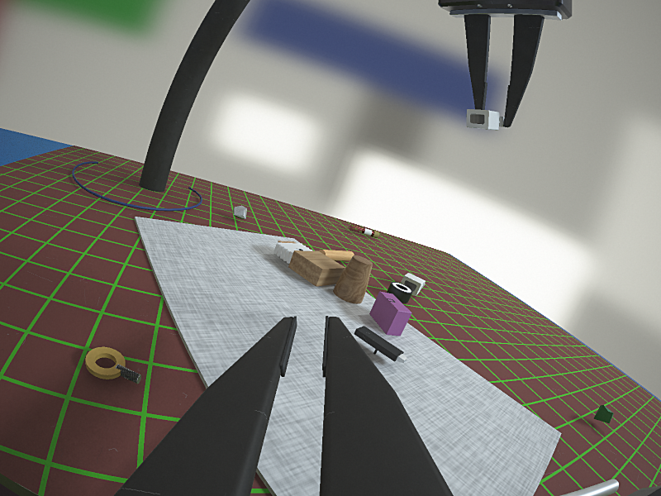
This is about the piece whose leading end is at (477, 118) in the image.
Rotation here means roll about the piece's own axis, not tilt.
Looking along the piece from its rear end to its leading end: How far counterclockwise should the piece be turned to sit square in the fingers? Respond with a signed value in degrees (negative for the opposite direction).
5

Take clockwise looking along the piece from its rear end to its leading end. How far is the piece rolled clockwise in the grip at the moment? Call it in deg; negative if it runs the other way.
5

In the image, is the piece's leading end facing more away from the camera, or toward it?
Toward
